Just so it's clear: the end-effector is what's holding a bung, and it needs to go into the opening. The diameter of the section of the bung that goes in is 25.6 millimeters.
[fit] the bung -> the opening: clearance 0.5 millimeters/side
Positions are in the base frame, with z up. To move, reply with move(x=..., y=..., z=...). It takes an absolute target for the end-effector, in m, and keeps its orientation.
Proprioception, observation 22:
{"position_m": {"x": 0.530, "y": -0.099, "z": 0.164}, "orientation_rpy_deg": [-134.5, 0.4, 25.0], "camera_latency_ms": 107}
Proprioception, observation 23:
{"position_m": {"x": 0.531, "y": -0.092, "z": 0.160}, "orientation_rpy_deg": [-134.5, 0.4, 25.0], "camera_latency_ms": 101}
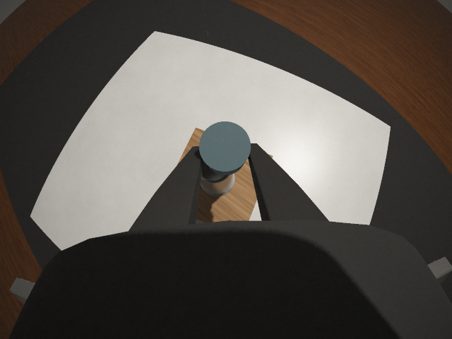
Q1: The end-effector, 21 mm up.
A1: move(x=0.531, y=-0.092, z=0.181)

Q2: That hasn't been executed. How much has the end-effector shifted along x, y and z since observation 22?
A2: {"x": 0.001, "y": 0.007, "z": -0.004}
